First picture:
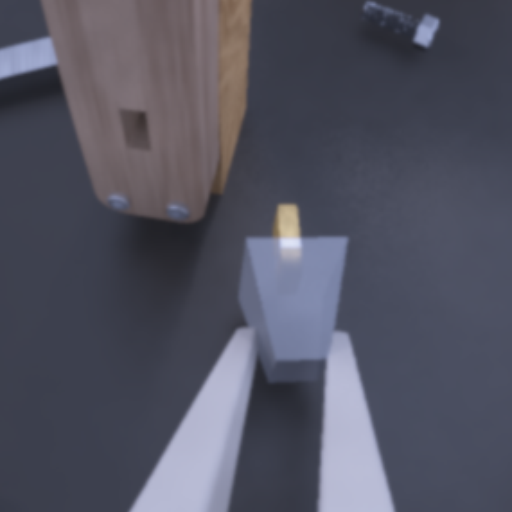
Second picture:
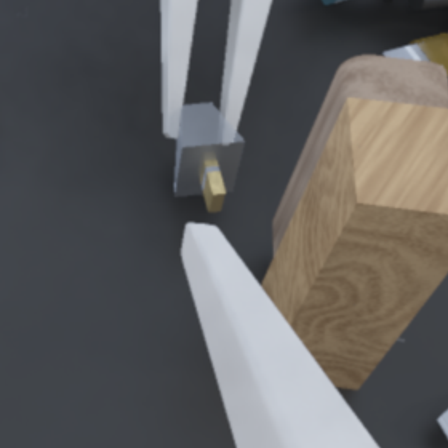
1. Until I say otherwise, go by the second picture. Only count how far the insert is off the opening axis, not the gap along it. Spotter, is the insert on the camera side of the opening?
No
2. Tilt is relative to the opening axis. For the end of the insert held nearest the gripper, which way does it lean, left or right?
left
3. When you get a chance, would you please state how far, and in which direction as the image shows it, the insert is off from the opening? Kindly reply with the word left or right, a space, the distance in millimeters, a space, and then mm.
left 32 mm
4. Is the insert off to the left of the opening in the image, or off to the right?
It's off to the left.
